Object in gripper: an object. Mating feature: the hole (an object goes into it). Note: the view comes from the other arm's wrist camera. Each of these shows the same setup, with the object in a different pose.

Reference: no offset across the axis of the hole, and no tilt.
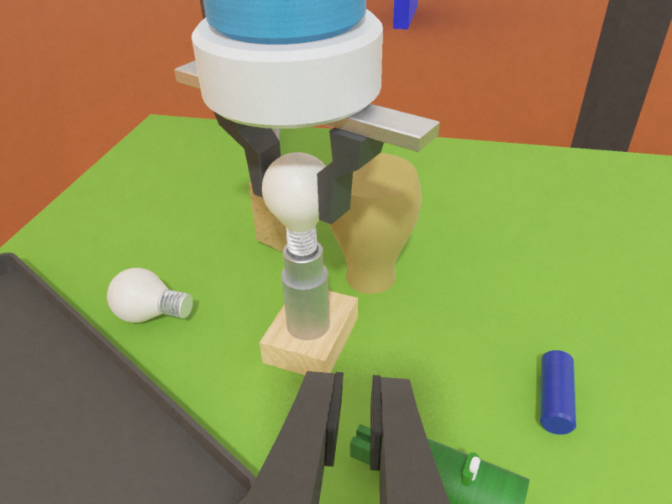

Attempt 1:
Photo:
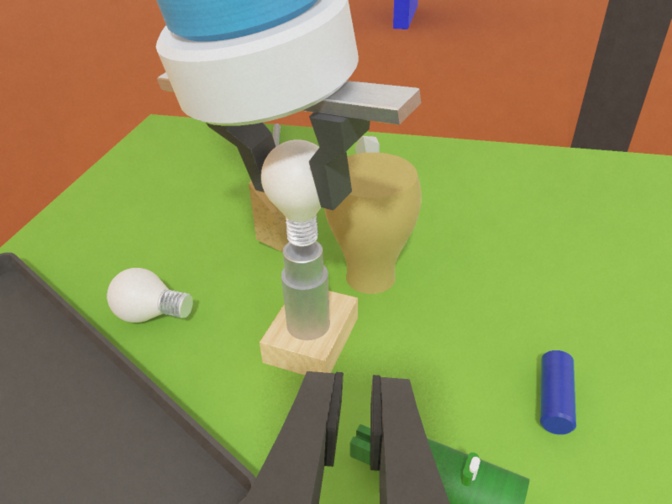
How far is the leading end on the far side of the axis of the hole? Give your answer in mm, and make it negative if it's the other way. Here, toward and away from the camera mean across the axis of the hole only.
-2

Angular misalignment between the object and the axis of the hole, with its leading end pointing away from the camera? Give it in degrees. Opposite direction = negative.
-0.2
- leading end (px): [302, 237]
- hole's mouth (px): [302, 249]
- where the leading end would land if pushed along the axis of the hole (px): [303, 251]
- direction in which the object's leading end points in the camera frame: [0.03, 0.79, 0.62]

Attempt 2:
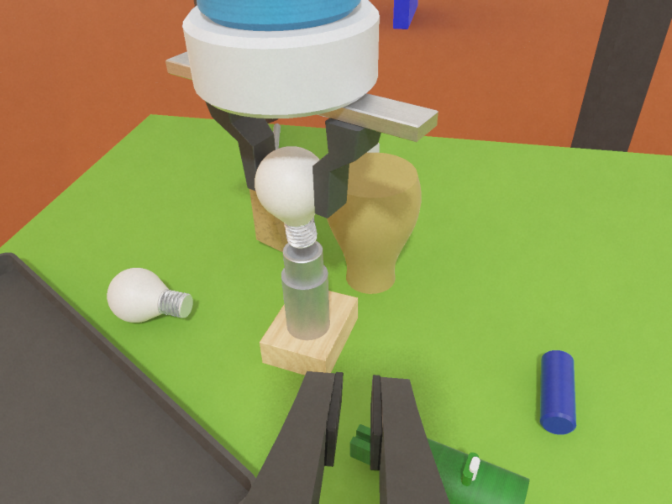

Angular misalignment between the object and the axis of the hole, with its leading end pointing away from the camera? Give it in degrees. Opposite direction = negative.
6.3
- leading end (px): [302, 238]
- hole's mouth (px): [302, 249]
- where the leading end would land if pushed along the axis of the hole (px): [303, 249]
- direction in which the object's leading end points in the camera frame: [0.10, 0.70, 0.70]

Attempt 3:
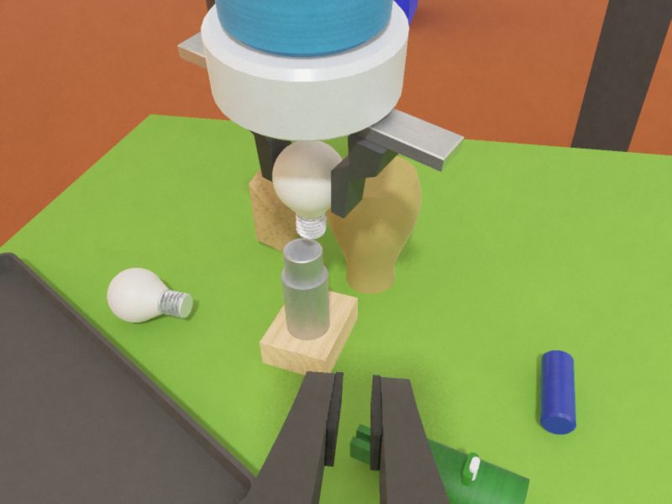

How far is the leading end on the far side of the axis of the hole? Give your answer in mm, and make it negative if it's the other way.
3

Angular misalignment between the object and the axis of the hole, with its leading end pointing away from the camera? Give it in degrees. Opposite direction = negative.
11.5
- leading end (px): [311, 228]
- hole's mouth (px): [302, 249]
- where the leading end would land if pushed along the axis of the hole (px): [312, 244]
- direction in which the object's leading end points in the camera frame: [0.00, 0.65, 0.76]

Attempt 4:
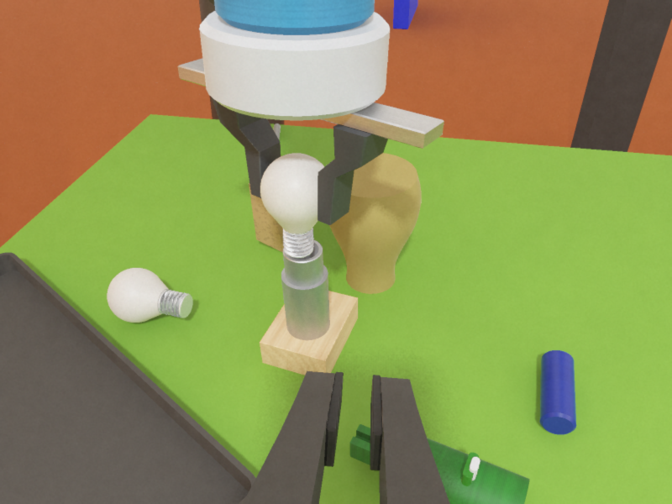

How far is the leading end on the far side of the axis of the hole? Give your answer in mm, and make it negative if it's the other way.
-2

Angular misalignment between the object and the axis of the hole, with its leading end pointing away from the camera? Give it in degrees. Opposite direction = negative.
-0.4
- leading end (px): [298, 249]
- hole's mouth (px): [302, 249]
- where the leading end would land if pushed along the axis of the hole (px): [299, 252]
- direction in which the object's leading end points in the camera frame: [-0.01, 0.79, 0.61]

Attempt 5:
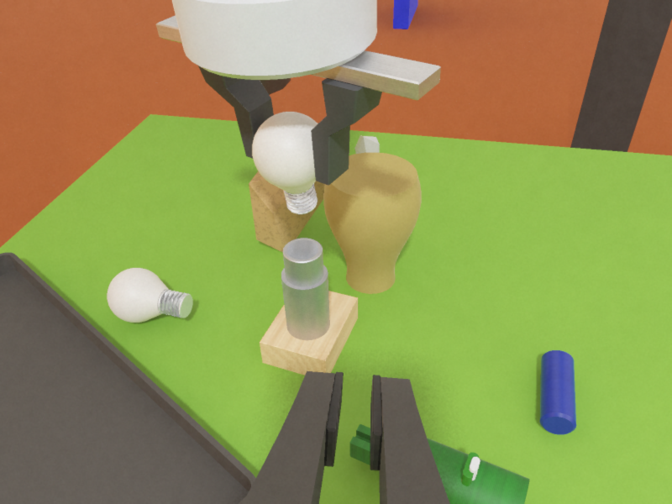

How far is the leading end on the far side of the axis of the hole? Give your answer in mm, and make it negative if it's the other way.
5

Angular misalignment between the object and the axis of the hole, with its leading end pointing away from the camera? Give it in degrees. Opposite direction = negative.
14.8
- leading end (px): [302, 203]
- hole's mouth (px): [302, 249]
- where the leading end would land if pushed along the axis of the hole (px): [305, 243]
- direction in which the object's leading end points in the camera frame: [0.10, 0.59, 0.80]
